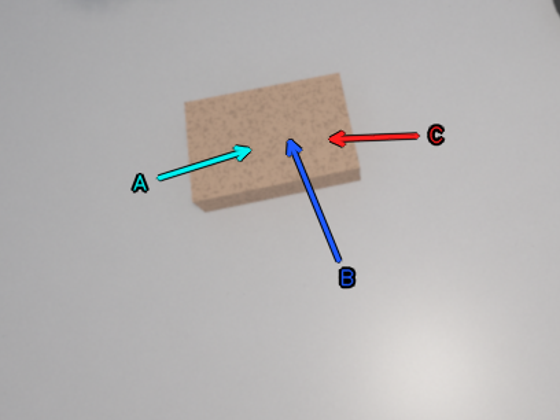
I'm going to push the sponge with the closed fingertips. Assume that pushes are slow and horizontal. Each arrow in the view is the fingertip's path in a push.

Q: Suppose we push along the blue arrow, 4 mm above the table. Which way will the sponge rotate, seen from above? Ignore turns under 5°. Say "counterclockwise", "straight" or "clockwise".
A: counterclockwise
